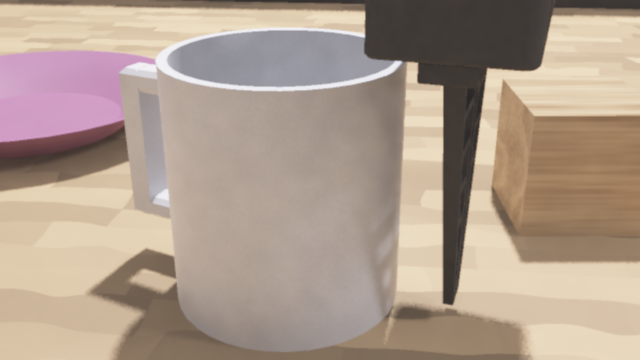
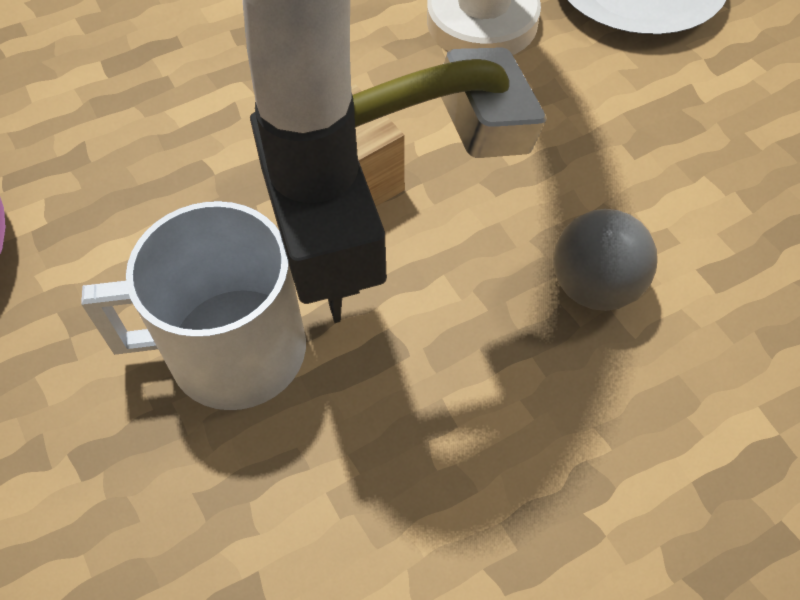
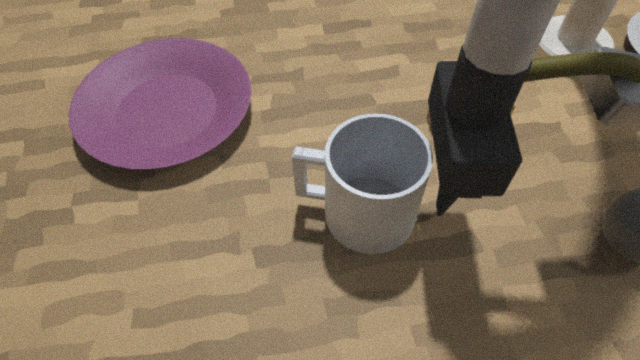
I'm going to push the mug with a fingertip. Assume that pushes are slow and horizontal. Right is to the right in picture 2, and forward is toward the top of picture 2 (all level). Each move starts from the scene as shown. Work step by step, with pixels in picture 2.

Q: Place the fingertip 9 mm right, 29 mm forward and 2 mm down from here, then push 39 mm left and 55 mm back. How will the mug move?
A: Center of mass: (216, 317)
Path: (350, 276) to (284, 352)
Looking along the push, its line passes 34 mm left of the center of mass.
Pushing on the left turns it clockwise.
Answer: It slides, and turns clockwise by about 15° (seen from above).

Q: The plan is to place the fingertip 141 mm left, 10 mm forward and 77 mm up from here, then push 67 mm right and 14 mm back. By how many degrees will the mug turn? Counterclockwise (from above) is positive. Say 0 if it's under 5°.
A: Center of mass: (216, 317)
Path: (73, 229) to (190, 250)
Looking along the push, its line passes 14 mm left of the center of mass.
Pushing on the left turns it clockwise.
Answer: -10
